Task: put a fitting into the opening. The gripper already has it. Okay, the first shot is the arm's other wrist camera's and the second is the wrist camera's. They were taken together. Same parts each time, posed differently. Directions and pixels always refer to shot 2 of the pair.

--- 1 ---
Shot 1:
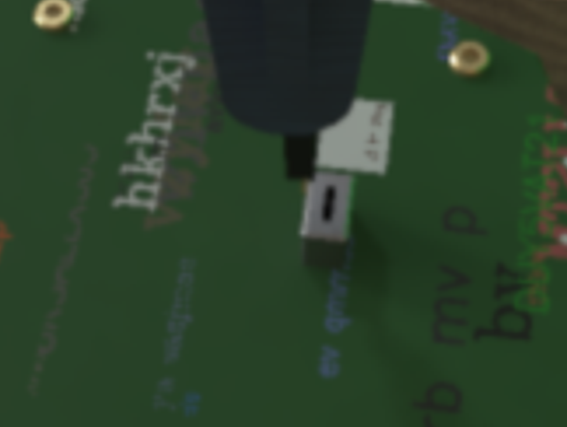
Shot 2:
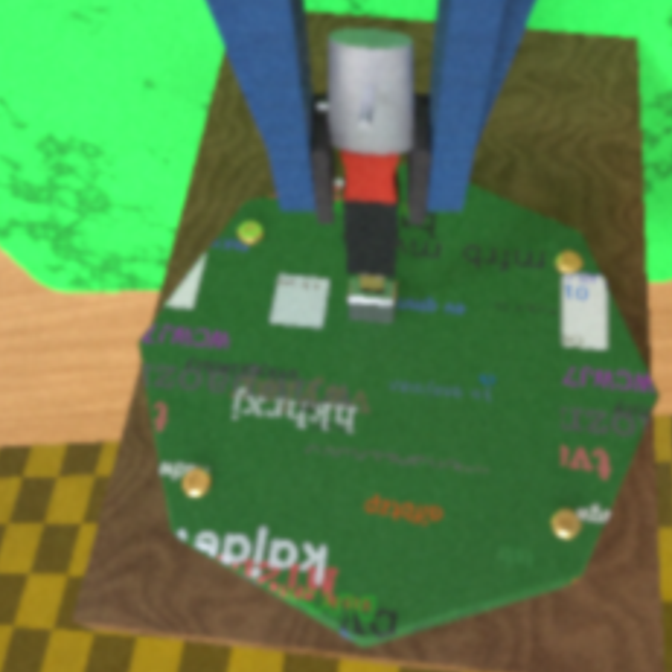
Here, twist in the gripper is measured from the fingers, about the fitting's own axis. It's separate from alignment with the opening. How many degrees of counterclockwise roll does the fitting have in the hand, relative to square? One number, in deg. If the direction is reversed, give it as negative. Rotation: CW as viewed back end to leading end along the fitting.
-5
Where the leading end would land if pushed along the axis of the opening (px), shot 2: (372, 301)
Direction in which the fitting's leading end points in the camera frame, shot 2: [0.00, 0.39, 0.92]

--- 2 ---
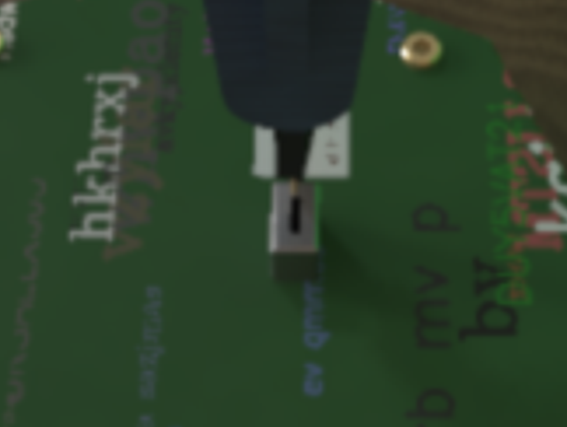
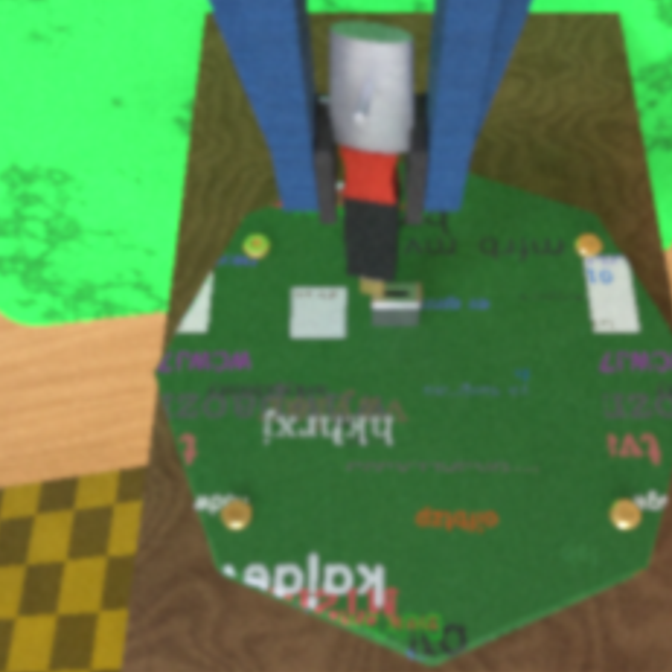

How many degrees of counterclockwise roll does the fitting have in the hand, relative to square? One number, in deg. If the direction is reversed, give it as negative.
-11
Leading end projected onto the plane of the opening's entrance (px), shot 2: (372, 293)
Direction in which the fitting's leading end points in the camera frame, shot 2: [0.00, 0.42, 0.91]

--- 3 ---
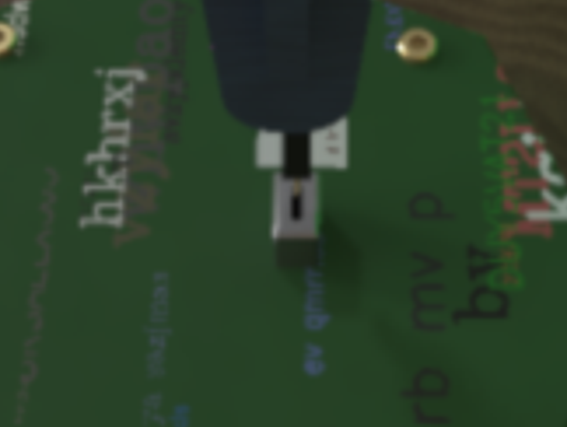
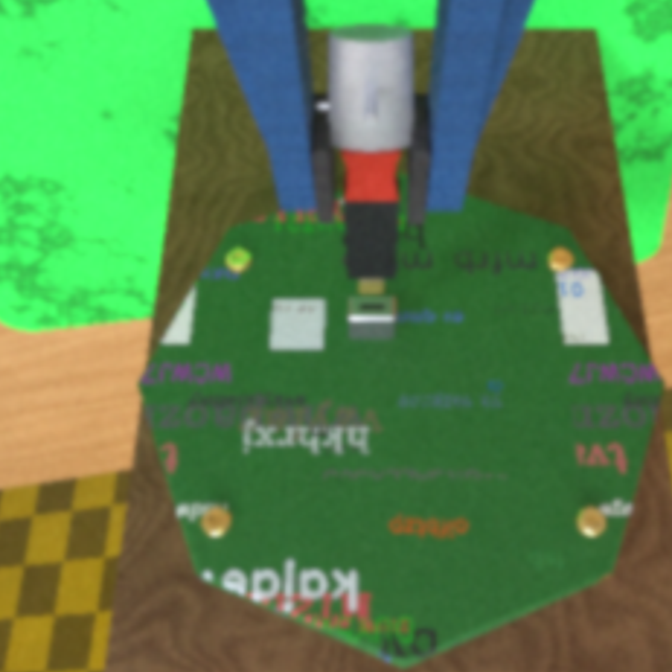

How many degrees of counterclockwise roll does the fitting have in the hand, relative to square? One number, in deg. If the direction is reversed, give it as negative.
0
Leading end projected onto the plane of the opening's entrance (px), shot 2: (371, 306)
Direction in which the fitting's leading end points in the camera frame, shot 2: [0.00, 0.42, 0.91]

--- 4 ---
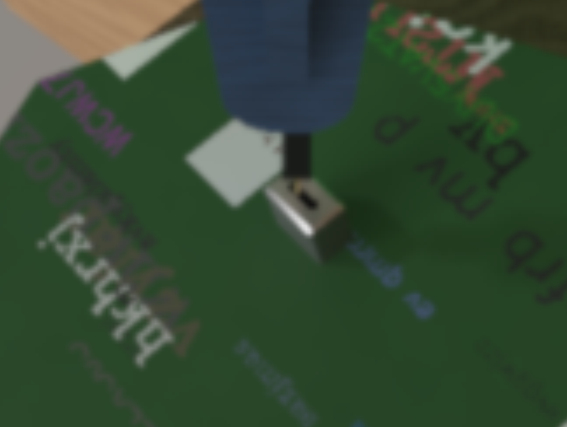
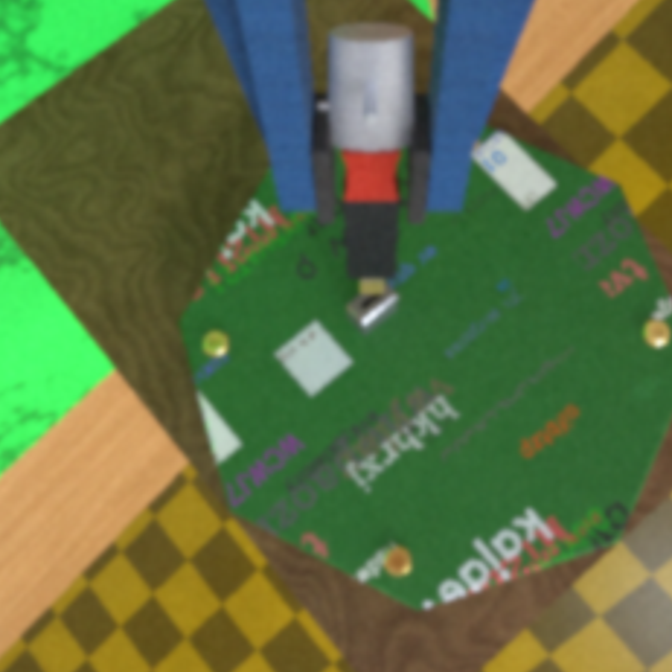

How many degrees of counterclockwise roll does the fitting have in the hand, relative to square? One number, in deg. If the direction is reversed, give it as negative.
0
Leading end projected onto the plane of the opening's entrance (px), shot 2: (372, 299)
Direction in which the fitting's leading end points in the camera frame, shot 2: [0.00, 0.42, 0.91]

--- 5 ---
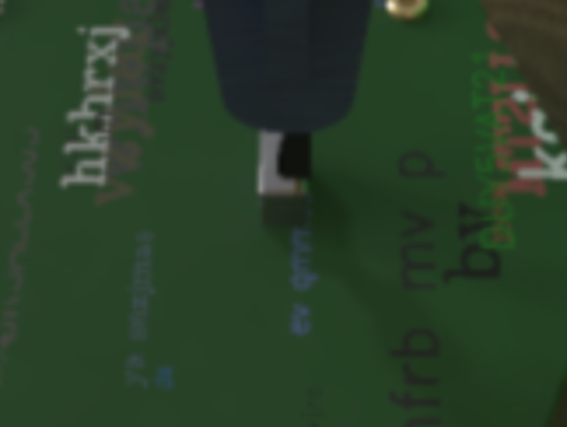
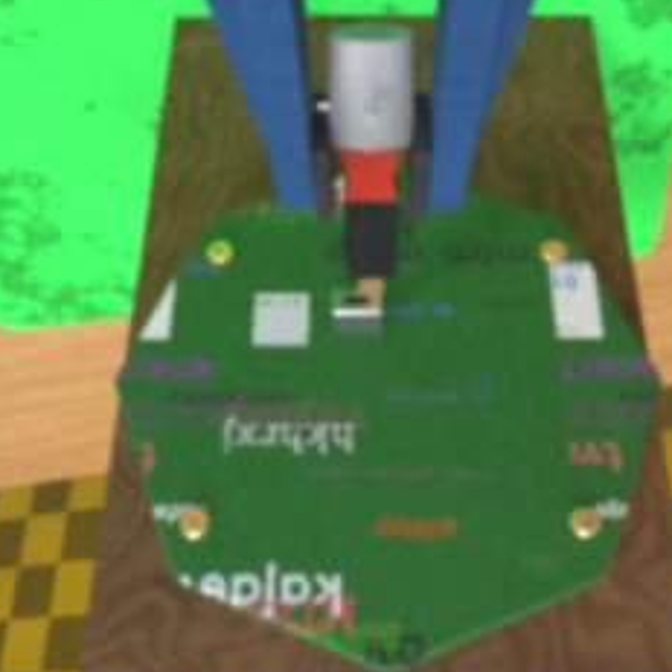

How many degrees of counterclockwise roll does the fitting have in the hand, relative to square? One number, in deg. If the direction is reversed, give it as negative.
0
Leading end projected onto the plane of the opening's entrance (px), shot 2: (371, 292)
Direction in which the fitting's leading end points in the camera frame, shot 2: [0.00, 0.42, 0.91]

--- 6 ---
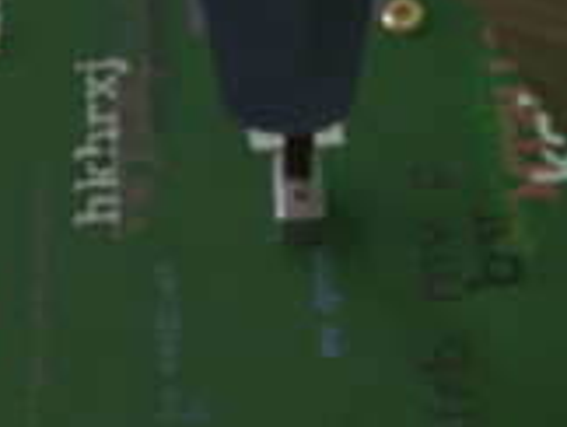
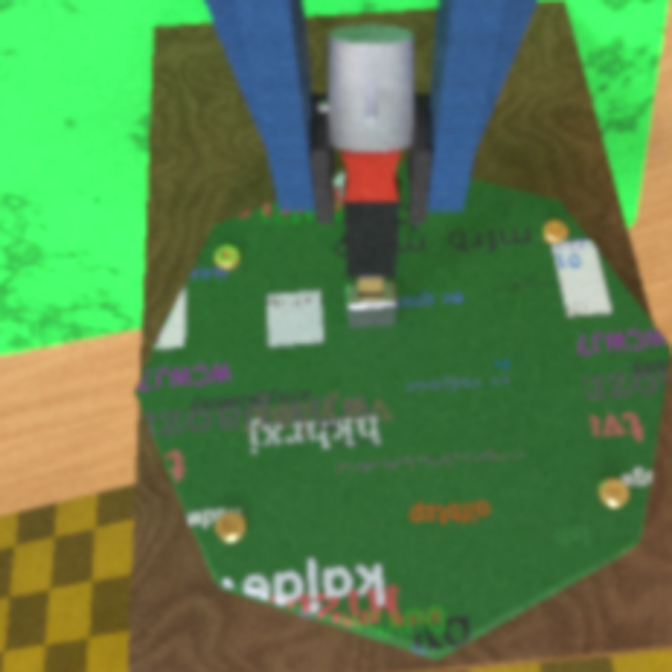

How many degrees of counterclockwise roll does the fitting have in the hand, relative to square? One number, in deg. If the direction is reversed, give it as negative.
0
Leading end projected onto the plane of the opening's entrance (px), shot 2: (371, 293)
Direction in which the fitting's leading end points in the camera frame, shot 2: [0.00, 0.41, 0.91]
